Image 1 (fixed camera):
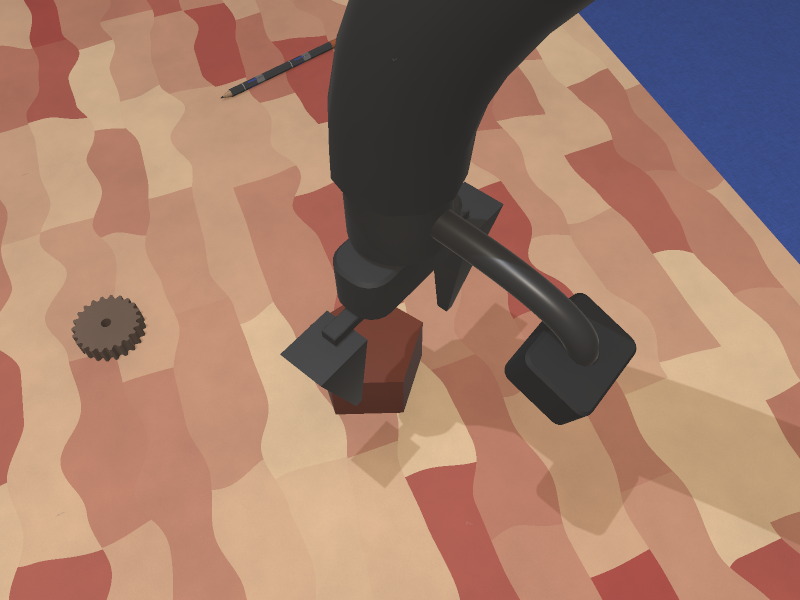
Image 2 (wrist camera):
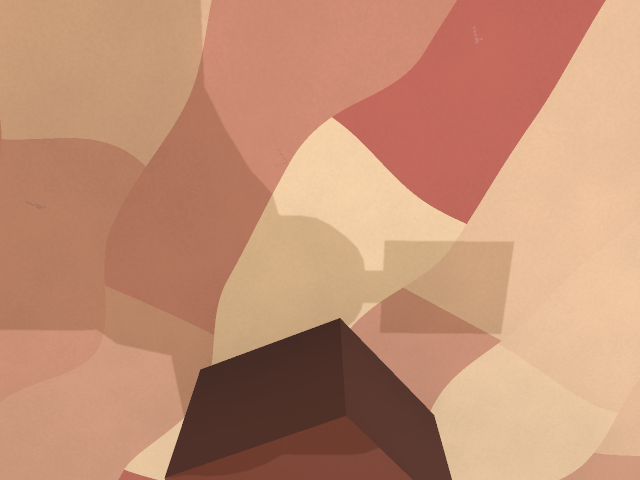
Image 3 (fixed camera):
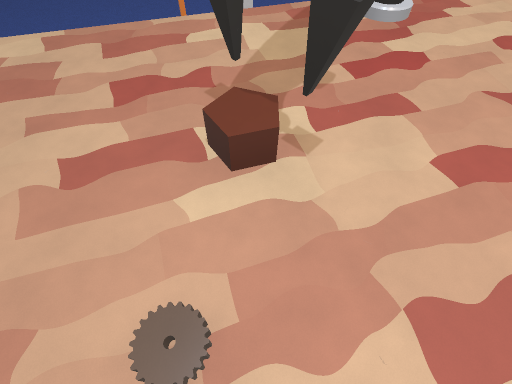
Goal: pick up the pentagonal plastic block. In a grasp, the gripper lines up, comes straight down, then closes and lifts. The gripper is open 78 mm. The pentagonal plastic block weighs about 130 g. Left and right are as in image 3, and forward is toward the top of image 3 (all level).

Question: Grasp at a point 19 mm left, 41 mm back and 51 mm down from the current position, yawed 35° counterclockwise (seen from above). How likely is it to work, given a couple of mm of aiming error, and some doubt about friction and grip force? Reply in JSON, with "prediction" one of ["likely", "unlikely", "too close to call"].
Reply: {"prediction": "too close to call"}
